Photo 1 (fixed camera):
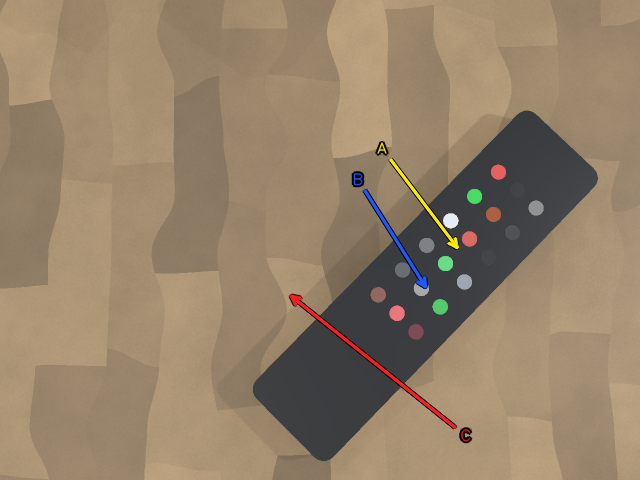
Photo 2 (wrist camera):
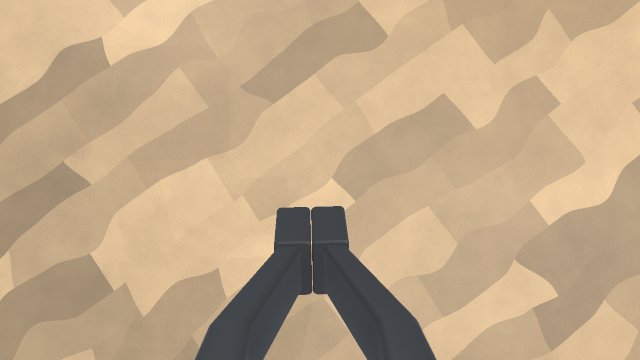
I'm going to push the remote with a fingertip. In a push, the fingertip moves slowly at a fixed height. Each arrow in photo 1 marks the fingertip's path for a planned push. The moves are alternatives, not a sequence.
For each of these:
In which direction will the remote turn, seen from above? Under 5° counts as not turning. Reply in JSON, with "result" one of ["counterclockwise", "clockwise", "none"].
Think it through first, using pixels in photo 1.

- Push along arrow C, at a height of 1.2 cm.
Center of mass: (424, 283)
Path: (454, 427) to (291, 296)
Looking along the push, its line passes 4.4 cm left of the center of mass.
Pushing on the left turns it clockwise.
Answer: {"result": "clockwise"}

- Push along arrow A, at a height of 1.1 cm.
Center of mass: (424, 283)
Path: (390, 159) to (456, 247)
Looking along the push, its line passes 2.2 cm left of the center of mass.
Pushing on the left turns it clockwise.
Answer: {"result": "clockwise"}
